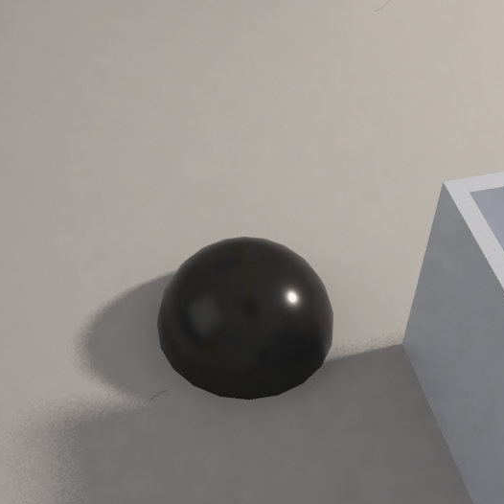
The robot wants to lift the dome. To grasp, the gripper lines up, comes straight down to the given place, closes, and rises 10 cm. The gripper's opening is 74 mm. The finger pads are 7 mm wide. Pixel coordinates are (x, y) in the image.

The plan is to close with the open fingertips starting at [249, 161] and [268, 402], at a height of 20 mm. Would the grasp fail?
Yes.
